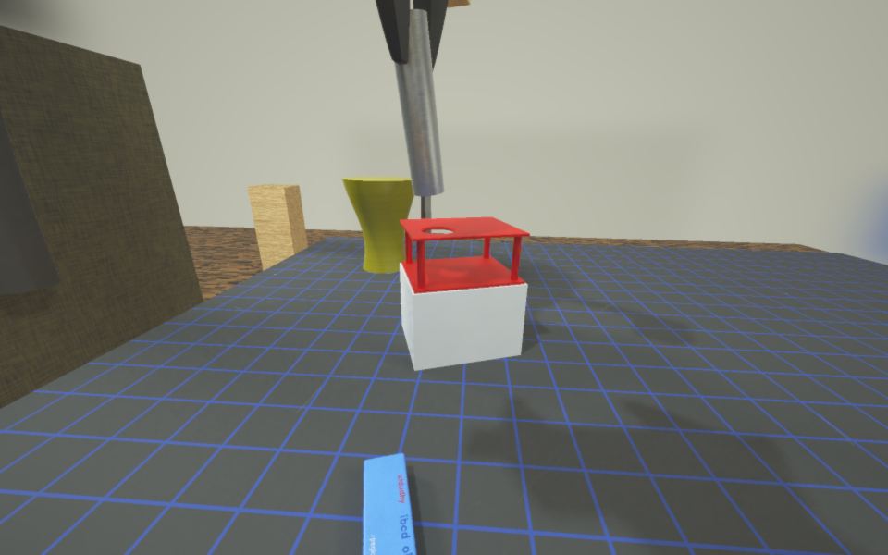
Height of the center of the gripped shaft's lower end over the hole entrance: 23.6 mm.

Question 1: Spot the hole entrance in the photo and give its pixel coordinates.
[438, 230]
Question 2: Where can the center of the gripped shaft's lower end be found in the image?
[428, 192]
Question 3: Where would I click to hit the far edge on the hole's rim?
[437, 226]
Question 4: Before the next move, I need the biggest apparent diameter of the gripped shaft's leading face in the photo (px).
31 px
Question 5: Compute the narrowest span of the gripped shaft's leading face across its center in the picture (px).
7 px
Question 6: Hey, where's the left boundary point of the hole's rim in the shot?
[421, 230]
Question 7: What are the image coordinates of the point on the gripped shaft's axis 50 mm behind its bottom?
[417, 102]
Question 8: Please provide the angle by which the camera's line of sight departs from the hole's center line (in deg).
78 degrees
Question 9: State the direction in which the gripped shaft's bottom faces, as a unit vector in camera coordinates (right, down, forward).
[0.09, 0.87, 0.48]
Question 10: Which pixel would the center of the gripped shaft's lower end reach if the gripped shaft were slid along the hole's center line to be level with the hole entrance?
[429, 229]
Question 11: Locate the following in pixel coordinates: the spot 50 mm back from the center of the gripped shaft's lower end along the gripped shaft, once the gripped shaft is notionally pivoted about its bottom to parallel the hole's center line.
[428, 103]
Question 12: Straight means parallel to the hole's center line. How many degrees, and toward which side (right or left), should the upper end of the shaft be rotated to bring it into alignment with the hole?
6° to the right
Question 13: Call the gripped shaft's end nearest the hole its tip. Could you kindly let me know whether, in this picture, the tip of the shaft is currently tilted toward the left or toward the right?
The tip is tilted toward the right.
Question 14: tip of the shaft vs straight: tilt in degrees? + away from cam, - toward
+8°
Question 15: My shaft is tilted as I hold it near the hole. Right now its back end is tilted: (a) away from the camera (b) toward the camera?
b
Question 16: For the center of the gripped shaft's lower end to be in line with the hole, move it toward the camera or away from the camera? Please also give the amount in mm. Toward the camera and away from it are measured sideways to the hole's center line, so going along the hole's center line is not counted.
Hard to tell from this view: probably between 6.0 mm toward and 8.0 mm away. A closer look or another angle would help.
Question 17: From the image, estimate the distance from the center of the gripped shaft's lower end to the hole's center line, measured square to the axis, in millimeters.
6.4 mm
